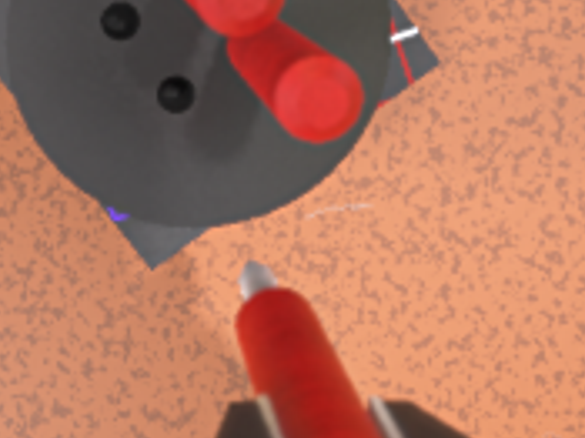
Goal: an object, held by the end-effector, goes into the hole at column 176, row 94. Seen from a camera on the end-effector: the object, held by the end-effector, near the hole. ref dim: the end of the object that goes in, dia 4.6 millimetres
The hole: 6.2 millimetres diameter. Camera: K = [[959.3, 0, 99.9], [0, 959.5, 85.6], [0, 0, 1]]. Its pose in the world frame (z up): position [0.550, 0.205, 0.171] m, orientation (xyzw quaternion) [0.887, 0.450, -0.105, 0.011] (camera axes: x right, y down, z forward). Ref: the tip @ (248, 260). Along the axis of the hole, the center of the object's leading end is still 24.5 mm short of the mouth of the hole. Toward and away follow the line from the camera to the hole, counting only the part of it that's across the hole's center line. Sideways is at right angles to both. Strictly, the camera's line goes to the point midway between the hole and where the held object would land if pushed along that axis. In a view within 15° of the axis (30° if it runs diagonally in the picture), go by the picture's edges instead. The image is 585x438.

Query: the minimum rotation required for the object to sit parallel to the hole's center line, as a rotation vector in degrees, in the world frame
[0, 0, 0]
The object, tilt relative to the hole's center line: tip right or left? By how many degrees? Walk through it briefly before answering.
Tip at (248, 260)
30 mm back along its center line: (292, 364)
If it were straight, that would be at (292, 364)
The difference has a component of 0.0 px right
At about 9.46 px/mm, that's 0.0 / 9.46 = 0.0 mm
Its tail end leans asin(0.0 / 30) = 0° that way
=> 0°
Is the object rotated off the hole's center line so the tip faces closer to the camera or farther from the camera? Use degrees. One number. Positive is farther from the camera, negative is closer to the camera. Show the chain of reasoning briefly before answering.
If it were straight, the object would be seen about 23° from end-on
It's seen about 23° from end-on
Its tail end leans 23 - 23 = 0°
=> 0
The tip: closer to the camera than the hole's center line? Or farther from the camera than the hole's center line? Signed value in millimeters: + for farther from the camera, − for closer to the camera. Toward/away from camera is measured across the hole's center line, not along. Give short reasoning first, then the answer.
Tip at (248, 260), hole at (176, 94)
Gap along the axis ≈ 24.5 mm
Pushed straight in, it lands at (225, 204)
Its miss has a component of 120.8 px farther from the camera
Scale that way ≈ 6.04 px/mm
Offset = 120.8 / 6.04 = 20.0 mm
=> 20.0
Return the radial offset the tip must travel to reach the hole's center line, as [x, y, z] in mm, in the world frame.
[-18.4, 4.5, 6.4]
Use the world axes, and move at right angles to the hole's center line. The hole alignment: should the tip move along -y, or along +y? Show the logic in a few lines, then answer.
Move right ≈ -0.6 mm, along [0.24, 0.97, -0.08]
Move farther from the camera ≈ -20.0 mm, along [0.91, -0.25, -0.32]
y: -0.6 × 0.97 + -20.0 × -0.25 = 4.4 mm
=> +y
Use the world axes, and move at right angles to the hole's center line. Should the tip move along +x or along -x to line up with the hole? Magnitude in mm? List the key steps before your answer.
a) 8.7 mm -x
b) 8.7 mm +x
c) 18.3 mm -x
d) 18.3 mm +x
Move right ≈ -0.6 mm, along [0.24, 0.97, -0.08]
Move farther from the camera ≈ -20.0 mm, along [0.91, -0.25, -0.32]
x: -0.6 × 0.24 + -20.0 × 0.91 = -18.3 mm
=> c
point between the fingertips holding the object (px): (315, 432)
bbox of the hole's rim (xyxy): [156, 75, 195, 113]
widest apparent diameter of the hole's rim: 39 px
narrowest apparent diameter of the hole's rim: 38 px
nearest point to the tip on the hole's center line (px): (190, 130)
